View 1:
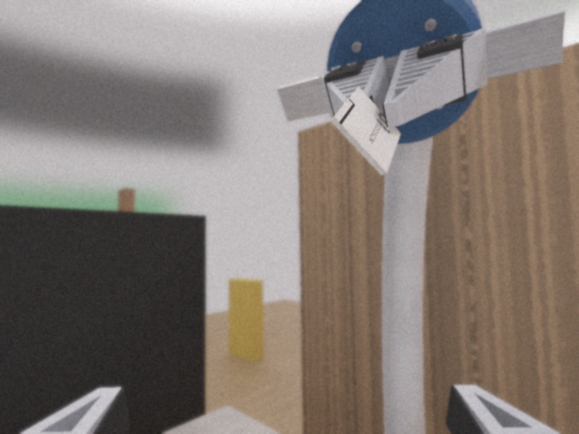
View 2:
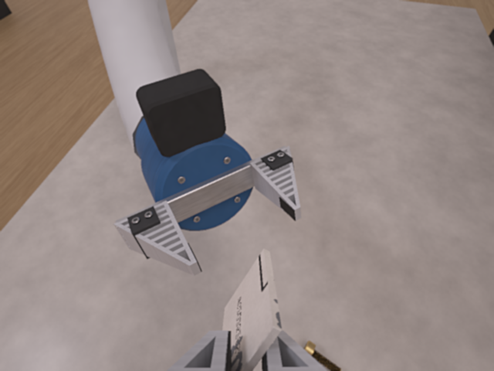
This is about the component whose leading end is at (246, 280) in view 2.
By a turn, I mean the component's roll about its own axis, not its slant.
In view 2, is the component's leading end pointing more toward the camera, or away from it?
away
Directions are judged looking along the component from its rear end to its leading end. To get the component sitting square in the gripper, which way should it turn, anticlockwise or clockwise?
anticlockwise
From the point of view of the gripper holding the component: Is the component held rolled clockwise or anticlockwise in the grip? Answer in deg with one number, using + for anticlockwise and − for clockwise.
-30.2
